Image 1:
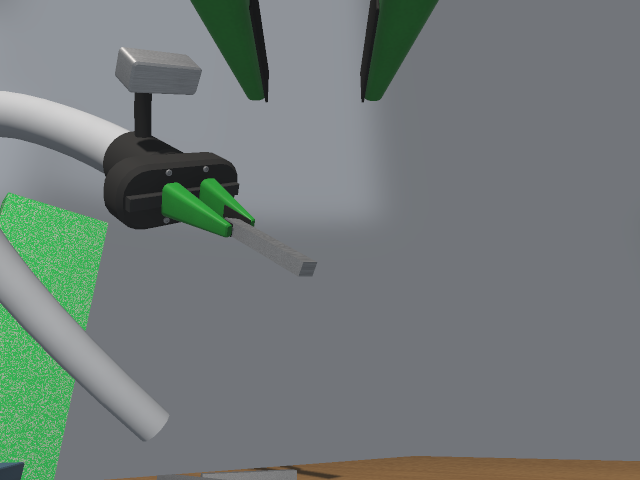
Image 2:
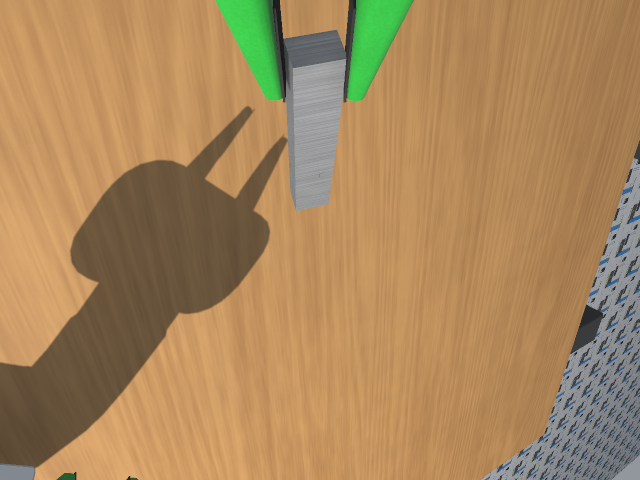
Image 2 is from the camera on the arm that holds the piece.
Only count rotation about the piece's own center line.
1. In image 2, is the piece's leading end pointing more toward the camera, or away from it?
Away

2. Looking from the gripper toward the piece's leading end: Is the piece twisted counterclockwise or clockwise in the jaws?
Counterclockwise
